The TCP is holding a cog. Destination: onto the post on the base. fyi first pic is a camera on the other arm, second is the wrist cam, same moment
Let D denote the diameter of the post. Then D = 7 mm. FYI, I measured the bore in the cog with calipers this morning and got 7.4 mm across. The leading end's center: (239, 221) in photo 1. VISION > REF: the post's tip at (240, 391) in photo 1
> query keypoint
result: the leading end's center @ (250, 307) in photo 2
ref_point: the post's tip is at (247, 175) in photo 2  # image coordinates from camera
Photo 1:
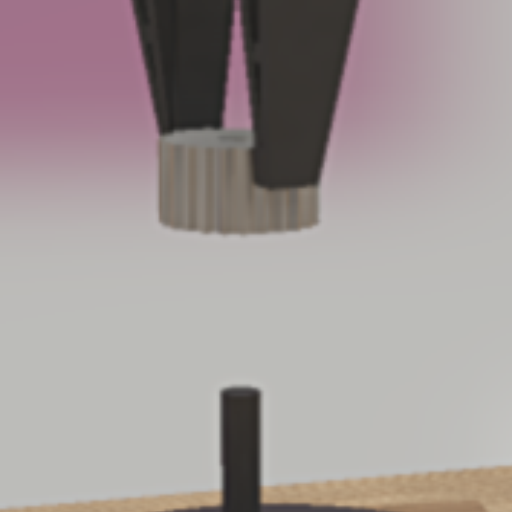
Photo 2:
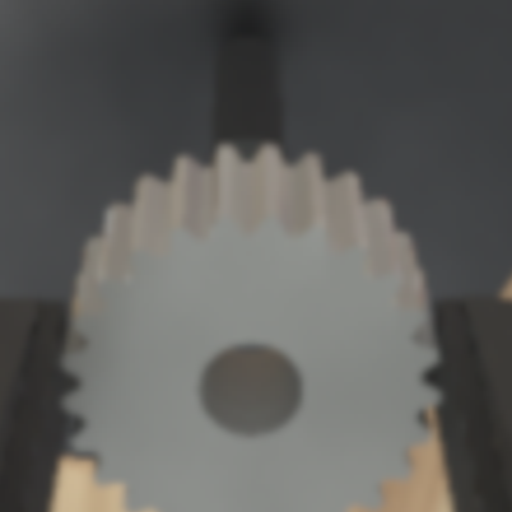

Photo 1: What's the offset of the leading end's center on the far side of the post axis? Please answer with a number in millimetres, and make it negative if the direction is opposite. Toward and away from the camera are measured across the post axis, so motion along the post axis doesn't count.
0
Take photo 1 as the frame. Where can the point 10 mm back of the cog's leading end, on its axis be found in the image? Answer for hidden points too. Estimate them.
(239, 161)
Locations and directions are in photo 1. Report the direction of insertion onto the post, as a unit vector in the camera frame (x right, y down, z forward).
[0.00, 0.96, 0.30]
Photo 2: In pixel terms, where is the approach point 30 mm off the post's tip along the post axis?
(247, 314)
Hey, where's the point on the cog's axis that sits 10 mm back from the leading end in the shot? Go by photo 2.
(250, 366)
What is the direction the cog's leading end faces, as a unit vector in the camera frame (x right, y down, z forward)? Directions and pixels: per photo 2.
[-0.02, -0.37, 0.93]
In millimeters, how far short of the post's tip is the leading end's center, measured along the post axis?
29 mm
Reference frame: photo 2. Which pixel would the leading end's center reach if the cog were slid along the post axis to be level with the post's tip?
(250, 174)
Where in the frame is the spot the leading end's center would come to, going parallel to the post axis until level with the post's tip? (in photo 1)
(239, 390)
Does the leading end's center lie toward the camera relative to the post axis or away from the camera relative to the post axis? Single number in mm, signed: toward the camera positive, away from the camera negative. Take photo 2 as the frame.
0
